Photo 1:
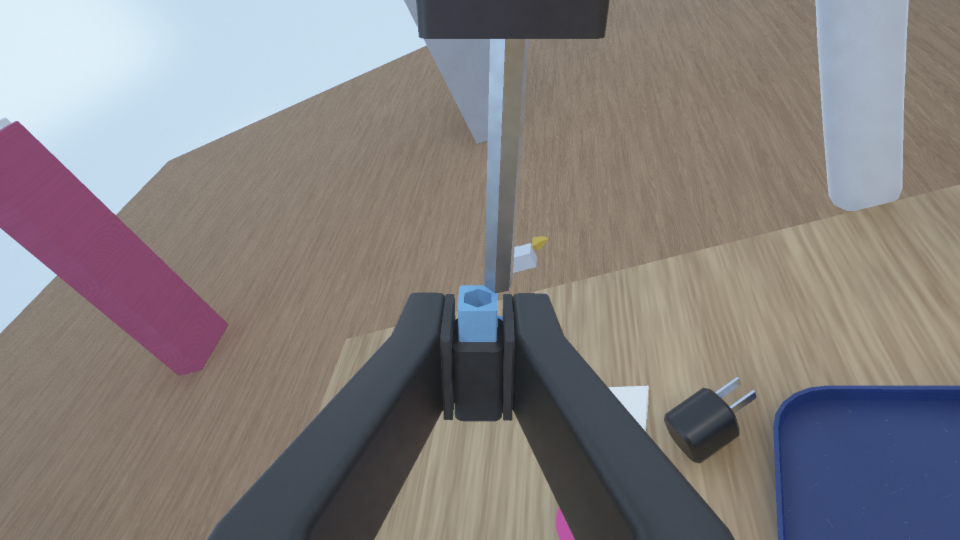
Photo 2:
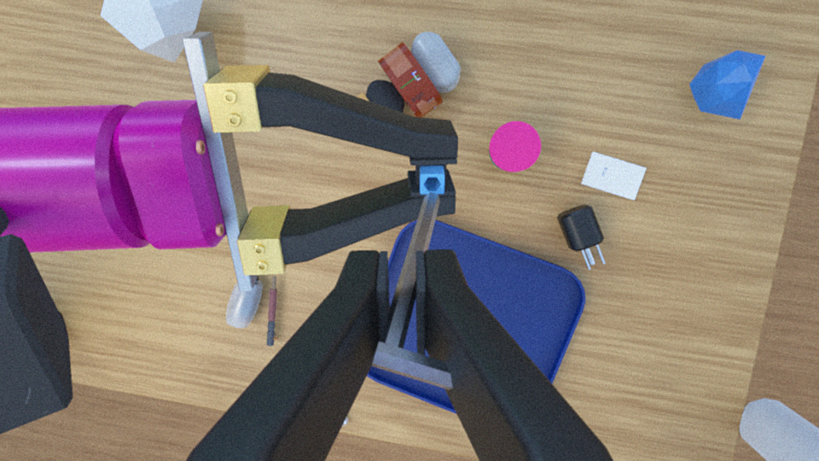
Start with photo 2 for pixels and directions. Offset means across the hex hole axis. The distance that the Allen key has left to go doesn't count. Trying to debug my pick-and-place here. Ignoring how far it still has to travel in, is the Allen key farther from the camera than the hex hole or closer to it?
Farther

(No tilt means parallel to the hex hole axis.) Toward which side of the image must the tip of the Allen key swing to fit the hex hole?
Left

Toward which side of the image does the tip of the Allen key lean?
Right

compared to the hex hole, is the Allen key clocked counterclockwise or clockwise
clockwise
